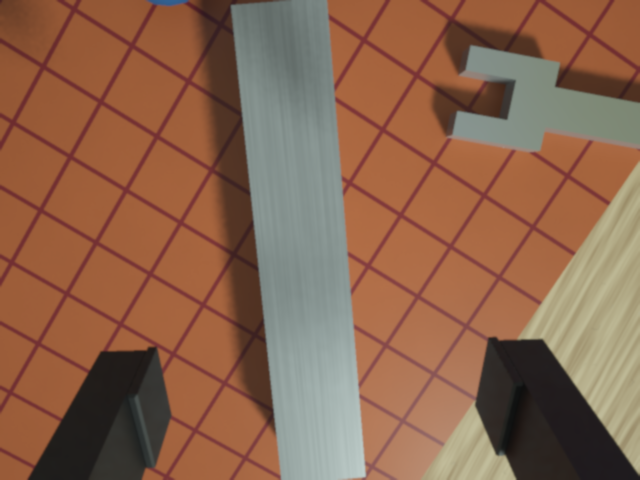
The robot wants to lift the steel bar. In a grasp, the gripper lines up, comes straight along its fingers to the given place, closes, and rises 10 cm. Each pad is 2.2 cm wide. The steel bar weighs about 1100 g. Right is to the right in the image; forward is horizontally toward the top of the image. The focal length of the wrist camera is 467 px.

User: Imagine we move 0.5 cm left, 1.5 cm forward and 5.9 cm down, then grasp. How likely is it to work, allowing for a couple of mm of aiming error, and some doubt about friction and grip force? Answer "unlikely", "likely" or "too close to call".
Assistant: too close to call

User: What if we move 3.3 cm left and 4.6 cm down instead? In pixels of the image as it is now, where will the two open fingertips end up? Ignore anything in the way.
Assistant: (106, 323) and (333, 317)

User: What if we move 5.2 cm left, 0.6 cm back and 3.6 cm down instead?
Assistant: (34, 352) and (277, 345)

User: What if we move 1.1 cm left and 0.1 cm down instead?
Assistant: (121, 380) and (436, 370)

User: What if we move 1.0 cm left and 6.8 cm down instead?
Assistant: (190, 306) and (388, 301)

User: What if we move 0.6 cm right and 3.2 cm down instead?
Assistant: (217, 336) and (463, 330)

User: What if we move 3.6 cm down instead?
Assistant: (199, 332) and (438, 326)
